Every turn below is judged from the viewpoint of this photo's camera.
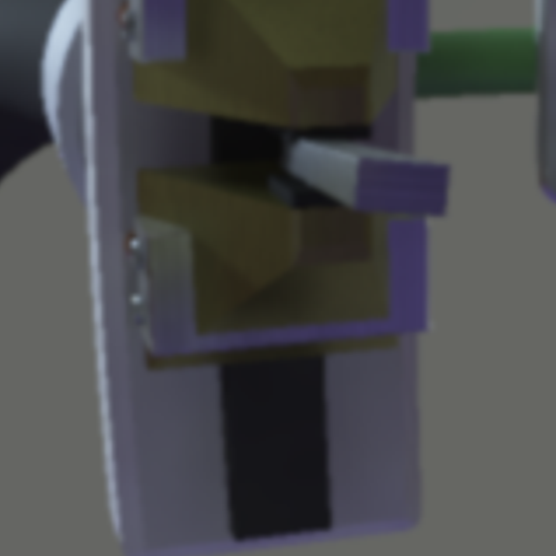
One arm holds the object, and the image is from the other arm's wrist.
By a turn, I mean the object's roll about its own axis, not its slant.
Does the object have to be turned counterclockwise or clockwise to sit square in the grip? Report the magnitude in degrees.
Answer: counterclockwise, 7 degrees
